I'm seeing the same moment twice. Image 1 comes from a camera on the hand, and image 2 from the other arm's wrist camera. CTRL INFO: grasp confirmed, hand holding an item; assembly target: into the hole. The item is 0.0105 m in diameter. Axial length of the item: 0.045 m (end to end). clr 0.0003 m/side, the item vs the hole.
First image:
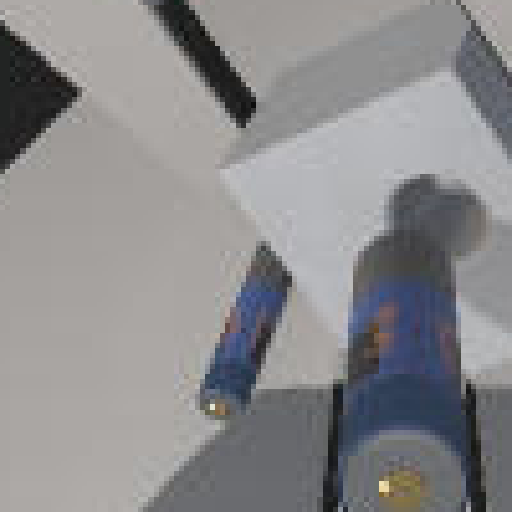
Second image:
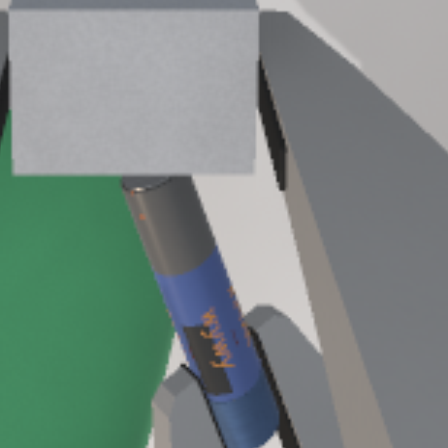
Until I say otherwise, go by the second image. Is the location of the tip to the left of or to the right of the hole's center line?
left
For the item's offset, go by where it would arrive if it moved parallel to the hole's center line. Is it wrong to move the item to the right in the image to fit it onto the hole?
No
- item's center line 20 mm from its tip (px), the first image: (403, 355)
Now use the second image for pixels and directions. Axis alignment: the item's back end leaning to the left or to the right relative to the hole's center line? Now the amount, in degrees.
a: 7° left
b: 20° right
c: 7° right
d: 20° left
b
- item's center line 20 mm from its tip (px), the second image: (196, 287)
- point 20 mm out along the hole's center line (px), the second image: (162, 228)
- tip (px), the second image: (151, 169)
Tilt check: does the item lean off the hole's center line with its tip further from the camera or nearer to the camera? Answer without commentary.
further
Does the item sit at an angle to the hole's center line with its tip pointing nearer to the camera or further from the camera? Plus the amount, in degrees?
further, 6°
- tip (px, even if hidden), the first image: (403, 275)
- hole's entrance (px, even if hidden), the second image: (162, 110)
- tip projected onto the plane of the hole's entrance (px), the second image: (152, 112)
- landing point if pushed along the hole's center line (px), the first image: (424, 224)
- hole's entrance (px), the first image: (438, 222)
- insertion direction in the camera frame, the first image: [0.23, -0.47, 0.85]
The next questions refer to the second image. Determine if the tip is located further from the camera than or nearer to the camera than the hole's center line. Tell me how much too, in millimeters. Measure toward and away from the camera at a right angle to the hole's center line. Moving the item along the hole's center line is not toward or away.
nearer, 1 mm
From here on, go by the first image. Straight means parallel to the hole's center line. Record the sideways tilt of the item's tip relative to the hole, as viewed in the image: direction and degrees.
Left, 8°
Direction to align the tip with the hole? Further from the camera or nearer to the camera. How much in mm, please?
nearer, 1 mm
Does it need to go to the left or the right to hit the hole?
right
